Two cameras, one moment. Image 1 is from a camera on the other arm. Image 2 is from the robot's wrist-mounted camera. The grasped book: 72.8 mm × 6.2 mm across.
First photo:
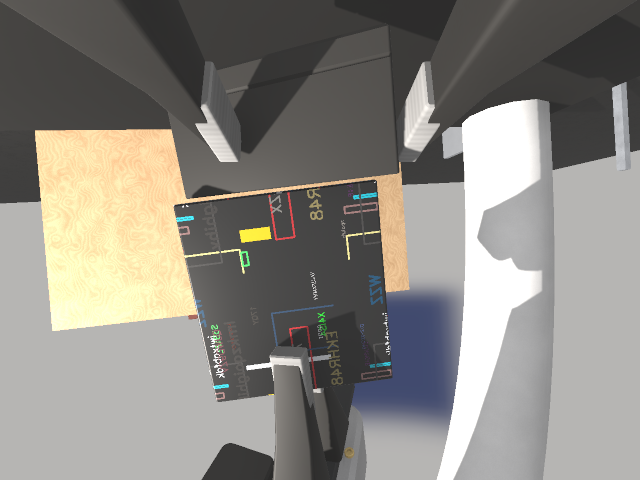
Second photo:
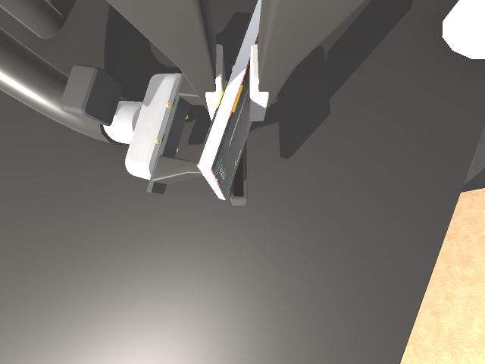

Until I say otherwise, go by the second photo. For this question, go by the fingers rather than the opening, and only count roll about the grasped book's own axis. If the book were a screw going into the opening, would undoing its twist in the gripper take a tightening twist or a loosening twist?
It would take a loosening twist of 18 degrees.

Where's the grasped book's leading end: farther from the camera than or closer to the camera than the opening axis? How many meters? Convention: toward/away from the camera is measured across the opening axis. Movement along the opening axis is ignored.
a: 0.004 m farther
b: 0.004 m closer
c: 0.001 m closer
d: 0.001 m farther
b

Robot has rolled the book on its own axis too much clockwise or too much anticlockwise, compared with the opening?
clockwise

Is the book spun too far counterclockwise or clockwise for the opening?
Clockwise

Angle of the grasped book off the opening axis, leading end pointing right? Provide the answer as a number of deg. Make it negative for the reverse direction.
0
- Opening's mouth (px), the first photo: (286, 186)
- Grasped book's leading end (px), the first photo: (276, 191)
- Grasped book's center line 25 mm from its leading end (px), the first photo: (286, 257)
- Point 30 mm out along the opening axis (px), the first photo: (297, 266)
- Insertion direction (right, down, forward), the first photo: [-0.12, -0.97, -0.20]
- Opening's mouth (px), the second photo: (238, 145)
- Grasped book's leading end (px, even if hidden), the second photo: (238, 150)
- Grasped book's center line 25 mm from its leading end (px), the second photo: (238, 136)
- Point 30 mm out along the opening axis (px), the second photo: (238, 127)
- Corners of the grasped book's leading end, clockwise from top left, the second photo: (249, 106), (255, 107), (225, 200), (218, 197)
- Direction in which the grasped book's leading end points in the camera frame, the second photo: [-0.01, 0.21, 0.98]
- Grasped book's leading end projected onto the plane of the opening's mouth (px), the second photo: (238, 151)
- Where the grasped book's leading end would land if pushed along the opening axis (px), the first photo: (275, 188)

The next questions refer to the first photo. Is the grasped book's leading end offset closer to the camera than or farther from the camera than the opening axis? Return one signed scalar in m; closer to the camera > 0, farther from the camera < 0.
-0.001

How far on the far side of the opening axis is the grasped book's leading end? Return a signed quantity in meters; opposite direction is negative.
0.001
